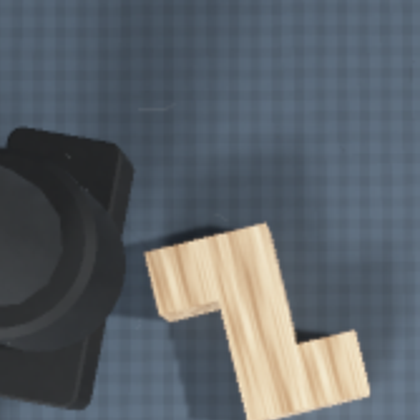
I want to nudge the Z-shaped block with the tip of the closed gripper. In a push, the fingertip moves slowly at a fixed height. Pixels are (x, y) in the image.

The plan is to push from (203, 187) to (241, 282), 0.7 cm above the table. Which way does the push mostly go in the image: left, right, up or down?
down

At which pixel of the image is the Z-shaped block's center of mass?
(260, 326)

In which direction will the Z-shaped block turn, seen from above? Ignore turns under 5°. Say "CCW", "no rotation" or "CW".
no rotation
